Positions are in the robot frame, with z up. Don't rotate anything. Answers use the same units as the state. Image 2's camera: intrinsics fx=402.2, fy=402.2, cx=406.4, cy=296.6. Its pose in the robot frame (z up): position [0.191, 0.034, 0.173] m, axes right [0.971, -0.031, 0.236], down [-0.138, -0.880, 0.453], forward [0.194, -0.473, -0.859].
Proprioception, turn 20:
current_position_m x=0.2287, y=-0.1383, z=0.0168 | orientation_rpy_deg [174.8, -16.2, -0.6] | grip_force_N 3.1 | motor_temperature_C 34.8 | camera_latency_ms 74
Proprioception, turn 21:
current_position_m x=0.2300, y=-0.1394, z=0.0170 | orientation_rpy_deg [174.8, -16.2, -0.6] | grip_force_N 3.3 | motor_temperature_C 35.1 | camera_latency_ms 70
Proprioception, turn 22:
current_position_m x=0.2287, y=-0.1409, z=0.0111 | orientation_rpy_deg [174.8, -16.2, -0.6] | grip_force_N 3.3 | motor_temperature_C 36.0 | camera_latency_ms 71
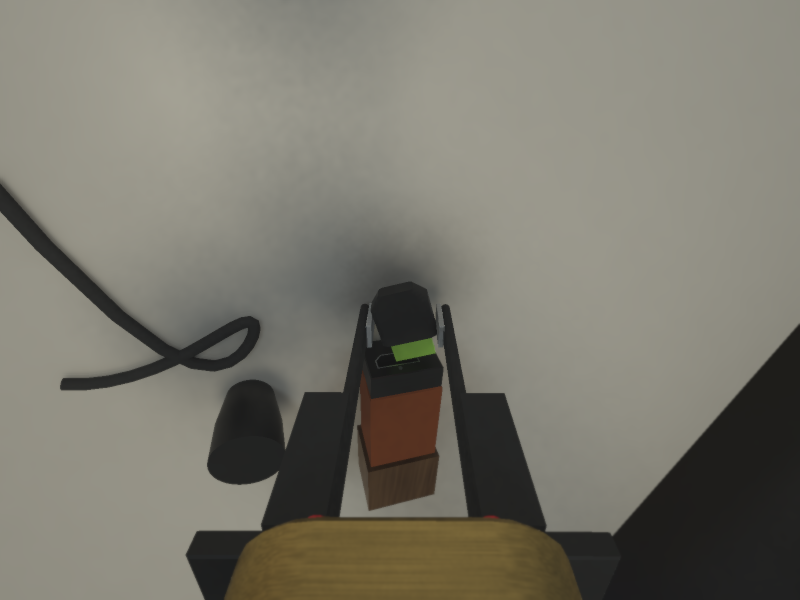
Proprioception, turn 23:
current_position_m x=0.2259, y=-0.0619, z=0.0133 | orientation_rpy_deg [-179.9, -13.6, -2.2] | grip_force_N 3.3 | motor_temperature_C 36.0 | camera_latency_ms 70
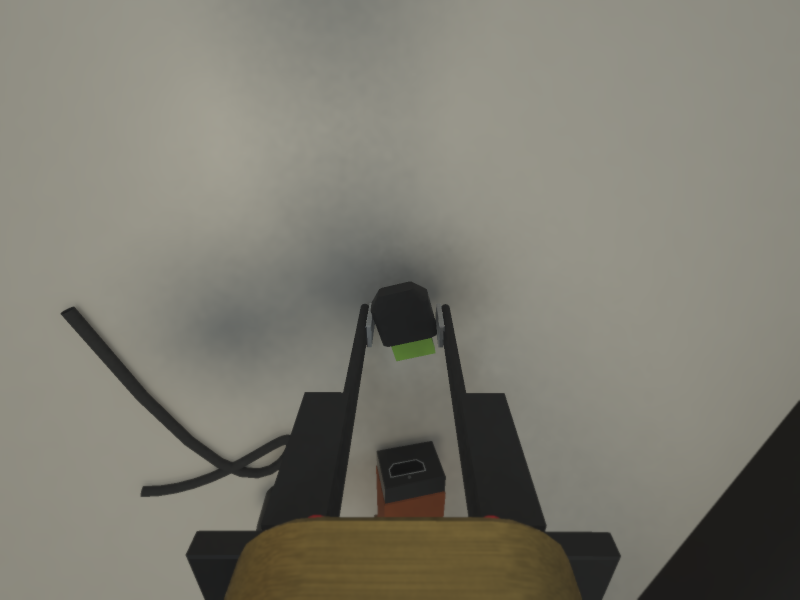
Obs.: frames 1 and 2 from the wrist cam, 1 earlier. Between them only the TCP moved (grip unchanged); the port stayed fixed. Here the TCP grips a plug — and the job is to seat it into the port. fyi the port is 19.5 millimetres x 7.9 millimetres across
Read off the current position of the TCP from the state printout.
x=0.2259, y=-0.0619, z=0.0133
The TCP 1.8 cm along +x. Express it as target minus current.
x=0.0180, y=0.0000, z=0.0000
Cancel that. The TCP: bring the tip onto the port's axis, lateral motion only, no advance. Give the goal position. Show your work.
Now at x=0.2259, y=-0.0619, z=0.0133
Move by x=-0.0031, y=0.0001, z=-0.0014
x: 0.2259 - 0.0031 = 0.2228
y: -0.0619 + 0.0001 = -0.0618
z: 0.0133 - 0.0014 = 0.0119
Final answer: x=0.2228, y=-0.0618, z=0.0119
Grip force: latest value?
3.3 N
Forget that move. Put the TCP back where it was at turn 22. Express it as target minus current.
x=0.0028, y=-0.0790, z=-0.0022
